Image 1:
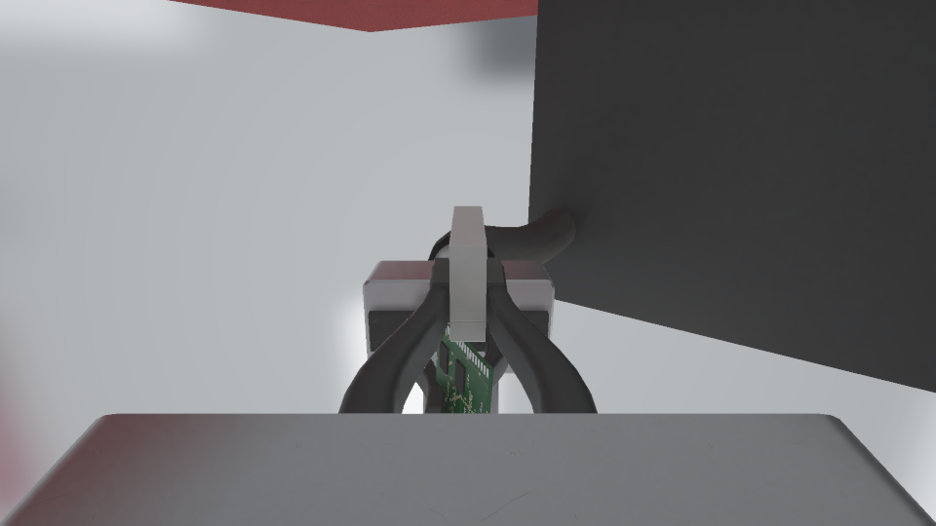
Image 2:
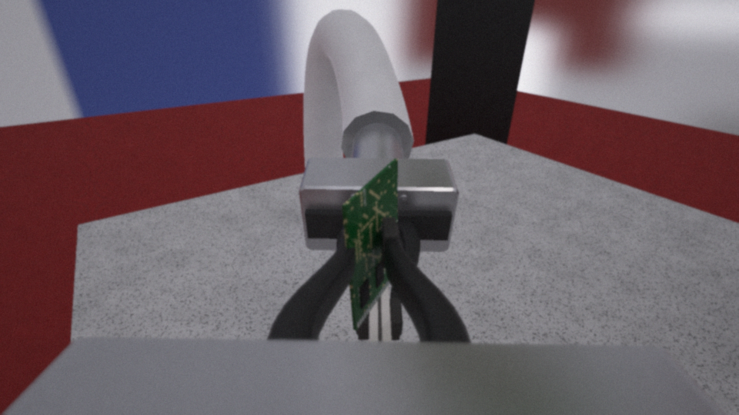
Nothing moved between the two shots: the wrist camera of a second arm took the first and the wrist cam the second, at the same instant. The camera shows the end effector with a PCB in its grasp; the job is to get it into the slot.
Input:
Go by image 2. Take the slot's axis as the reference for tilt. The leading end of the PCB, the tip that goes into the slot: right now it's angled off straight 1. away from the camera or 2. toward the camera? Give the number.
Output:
1

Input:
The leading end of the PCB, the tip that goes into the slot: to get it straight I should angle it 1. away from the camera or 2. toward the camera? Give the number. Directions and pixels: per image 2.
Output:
2

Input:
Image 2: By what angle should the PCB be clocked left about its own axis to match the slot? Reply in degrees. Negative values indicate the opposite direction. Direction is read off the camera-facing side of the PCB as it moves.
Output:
-29

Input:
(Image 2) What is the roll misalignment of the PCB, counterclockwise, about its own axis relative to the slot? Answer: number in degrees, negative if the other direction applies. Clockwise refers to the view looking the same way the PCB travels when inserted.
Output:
-29

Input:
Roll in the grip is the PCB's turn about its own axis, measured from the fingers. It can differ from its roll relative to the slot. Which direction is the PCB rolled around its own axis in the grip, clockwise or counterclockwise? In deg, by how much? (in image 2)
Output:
29 deg clockwise

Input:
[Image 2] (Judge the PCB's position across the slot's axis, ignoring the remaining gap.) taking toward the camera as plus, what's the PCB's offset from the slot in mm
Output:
+3.8 mm

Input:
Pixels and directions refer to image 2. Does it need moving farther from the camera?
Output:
Yes.

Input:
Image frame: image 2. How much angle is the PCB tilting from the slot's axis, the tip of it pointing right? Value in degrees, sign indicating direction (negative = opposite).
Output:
2

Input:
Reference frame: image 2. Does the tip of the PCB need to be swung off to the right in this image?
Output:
No.
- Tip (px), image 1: [463, 338]
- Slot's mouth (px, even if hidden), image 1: [467, 307]
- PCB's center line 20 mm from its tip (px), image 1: [461, 382]
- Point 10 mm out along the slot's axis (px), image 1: [467, 332]
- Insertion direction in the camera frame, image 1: [0.00, -0.94, -0.34]
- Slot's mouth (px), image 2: [379, 315]
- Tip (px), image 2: [376, 299]
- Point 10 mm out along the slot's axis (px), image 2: [380, 301]
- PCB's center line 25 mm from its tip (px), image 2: [375, 260]
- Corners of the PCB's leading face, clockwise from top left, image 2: [394, 272], [396, 273], [356, 330], [353, 329]
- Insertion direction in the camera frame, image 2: [-0.01, 0.87, 0.48]
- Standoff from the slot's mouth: 14.6 mm
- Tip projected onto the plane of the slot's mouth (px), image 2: [376, 321]
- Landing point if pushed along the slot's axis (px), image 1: [462, 303]

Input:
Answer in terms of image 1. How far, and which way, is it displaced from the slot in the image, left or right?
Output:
1.8 mm left

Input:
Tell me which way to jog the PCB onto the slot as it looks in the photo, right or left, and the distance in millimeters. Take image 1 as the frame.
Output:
Right, 1.8 millimeters
